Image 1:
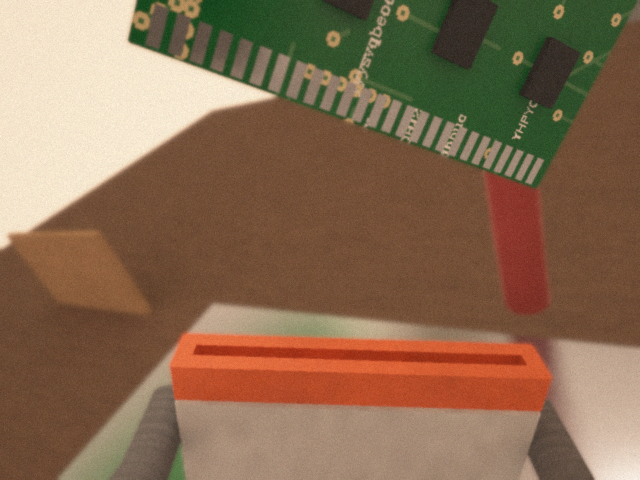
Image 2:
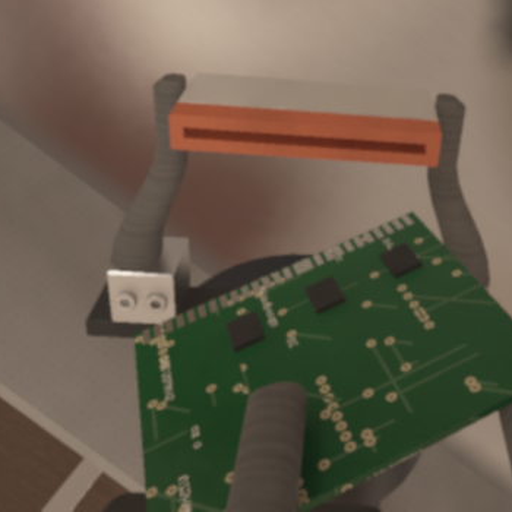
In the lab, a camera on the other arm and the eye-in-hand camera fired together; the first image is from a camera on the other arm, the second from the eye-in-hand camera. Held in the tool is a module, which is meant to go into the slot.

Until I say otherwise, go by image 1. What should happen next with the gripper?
Tilt the module's back end 18° to the left and 9° nearer to the camera, pivoting on its leading end. Twist it 20° clockwise, as seen from its back end. Move the module 0.6 mm to the right and 7.8 mm further from the camera. Then slide it straight in.
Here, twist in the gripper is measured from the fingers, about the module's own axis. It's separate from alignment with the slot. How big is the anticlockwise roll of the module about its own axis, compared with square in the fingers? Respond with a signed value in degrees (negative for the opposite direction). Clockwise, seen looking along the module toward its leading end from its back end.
18
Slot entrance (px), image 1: (359, 355)
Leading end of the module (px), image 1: (373, 130)
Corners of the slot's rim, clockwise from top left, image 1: (196, 344), (521, 355), (527, 365), (192, 355)
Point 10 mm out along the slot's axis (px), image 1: (363, 304)
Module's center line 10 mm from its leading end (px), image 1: (408, 43)
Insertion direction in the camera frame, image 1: [-0.03, 0.90, 0.44]
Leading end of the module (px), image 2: (280, 273)
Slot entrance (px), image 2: (306, 141)
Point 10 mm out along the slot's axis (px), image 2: (302, 161)
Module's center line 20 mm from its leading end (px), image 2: (309, 336)
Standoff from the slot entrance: 39.3 mm
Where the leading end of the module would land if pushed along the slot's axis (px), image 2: (298, 170)
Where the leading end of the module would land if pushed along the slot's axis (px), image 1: (352, 387)
